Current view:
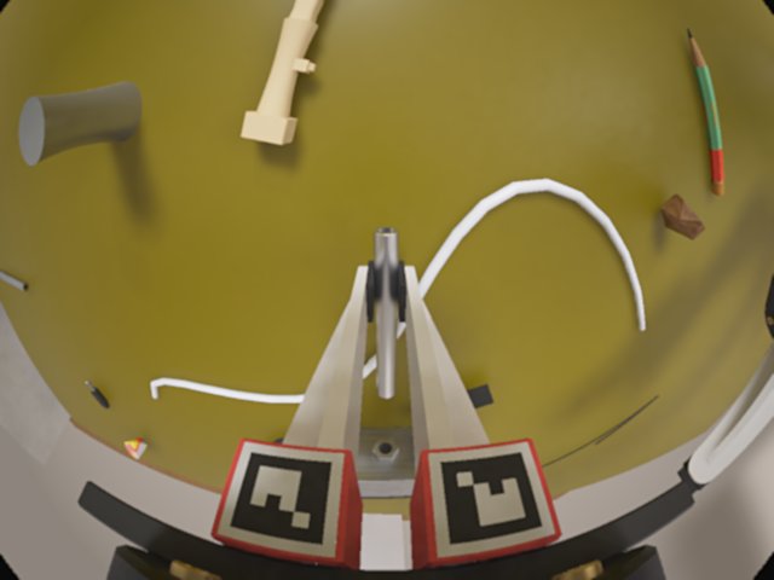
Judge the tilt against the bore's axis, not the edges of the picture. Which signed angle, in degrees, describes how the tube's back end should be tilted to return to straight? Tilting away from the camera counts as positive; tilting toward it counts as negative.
-2°
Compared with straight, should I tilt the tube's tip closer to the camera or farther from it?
Farther from the camera.
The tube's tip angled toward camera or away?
toward
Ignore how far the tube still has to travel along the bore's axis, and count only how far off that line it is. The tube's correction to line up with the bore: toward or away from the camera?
Away
